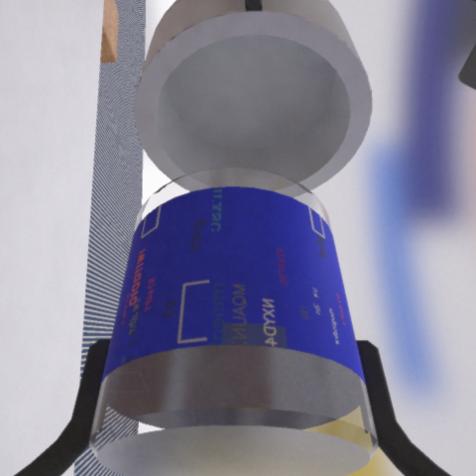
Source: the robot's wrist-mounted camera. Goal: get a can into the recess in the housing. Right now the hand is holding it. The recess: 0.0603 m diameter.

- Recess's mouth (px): (251, 127)
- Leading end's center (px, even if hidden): (232, 232)
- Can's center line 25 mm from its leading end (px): (232, 306)
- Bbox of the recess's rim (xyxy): [155, 35, 350, 192]
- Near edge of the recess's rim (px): (251, 34)
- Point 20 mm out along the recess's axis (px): (254, 171)
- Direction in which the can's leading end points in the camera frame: [0.01, -0.70, 0.71]
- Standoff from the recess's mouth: 24 mm
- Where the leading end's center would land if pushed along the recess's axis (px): (232, 178)

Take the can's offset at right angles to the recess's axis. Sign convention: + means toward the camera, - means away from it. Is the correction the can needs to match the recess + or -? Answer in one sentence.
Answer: The correction is +.

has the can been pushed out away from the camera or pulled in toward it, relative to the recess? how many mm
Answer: pushed out away from the camera, 22 mm
